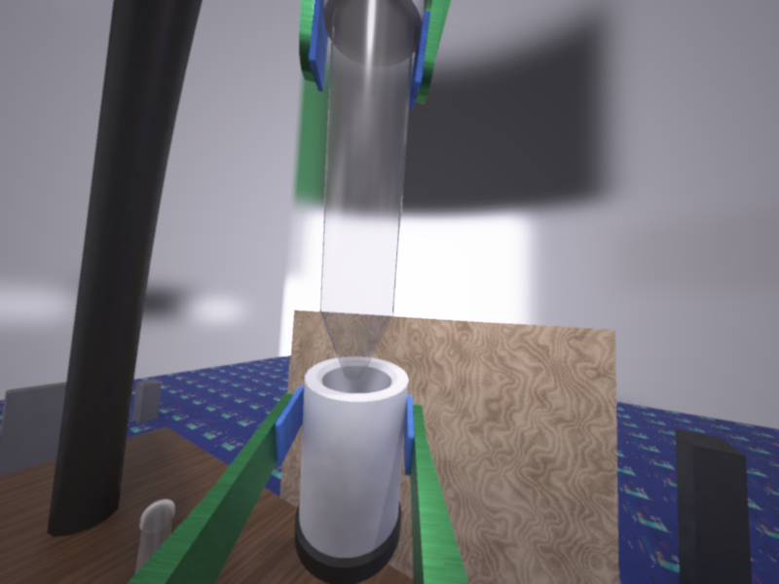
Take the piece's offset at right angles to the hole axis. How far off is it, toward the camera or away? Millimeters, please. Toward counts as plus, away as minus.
+7.2 mm

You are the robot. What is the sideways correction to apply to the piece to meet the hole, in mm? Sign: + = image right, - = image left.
+1.5 mm

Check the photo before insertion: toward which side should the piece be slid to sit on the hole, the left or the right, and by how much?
The right, 1.5 mm
